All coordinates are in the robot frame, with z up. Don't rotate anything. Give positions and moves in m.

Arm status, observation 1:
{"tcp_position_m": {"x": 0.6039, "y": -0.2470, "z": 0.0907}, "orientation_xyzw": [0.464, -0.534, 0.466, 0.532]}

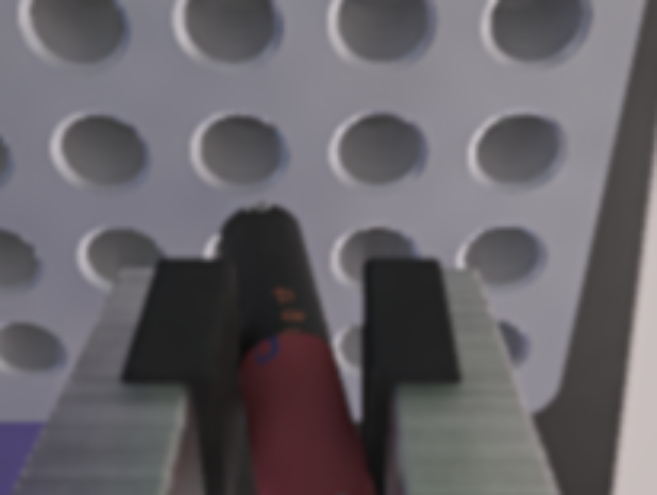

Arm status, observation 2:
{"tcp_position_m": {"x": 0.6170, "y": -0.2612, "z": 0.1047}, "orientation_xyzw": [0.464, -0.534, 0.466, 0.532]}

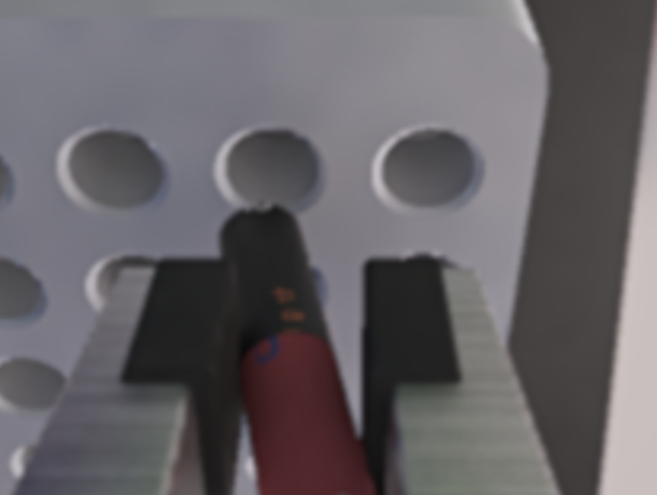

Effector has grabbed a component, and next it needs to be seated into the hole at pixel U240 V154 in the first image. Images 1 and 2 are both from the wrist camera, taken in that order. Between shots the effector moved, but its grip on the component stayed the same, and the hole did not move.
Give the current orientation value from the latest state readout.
[0.464, -0.534, 0.466, 0.532]
